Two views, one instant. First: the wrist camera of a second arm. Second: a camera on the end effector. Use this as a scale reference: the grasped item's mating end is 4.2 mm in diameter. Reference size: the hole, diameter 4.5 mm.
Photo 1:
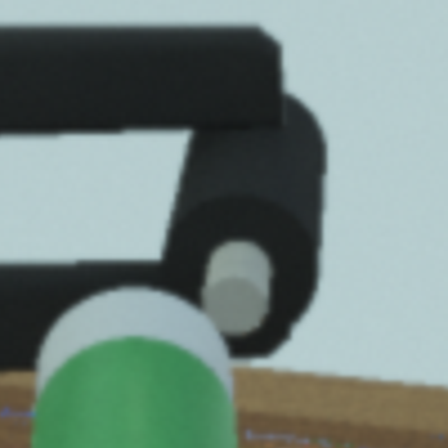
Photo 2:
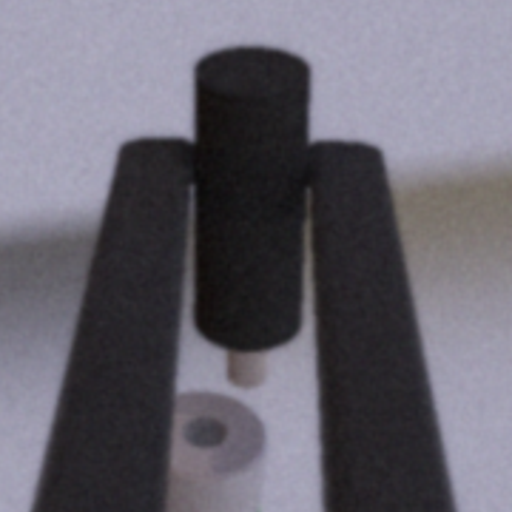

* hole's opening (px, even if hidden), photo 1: (134, 375)

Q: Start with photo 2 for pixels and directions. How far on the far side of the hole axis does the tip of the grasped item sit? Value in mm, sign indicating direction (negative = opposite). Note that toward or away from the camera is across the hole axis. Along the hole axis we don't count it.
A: 6.8

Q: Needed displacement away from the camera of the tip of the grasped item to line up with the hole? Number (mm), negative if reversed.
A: -6.8

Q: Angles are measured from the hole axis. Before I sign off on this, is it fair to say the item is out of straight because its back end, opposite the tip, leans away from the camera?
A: Yes
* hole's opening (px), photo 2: (203, 431)
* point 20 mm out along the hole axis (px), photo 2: (219, 263)
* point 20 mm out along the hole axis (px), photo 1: (134, 255)

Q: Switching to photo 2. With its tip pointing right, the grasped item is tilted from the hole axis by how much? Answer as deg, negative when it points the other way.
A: 4

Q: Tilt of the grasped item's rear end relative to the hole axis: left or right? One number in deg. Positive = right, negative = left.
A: -4
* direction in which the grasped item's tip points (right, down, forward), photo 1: [-0.09, 0.37, -0.93]
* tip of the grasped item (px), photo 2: (246, 377)
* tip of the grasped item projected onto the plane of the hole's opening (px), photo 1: (235, 314)
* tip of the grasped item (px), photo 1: (234, 305)
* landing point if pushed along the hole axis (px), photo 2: (245, 388)
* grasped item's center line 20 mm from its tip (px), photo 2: (250, 200)

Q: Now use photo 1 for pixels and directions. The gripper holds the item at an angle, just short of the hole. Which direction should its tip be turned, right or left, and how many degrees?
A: Right, 5 degrees
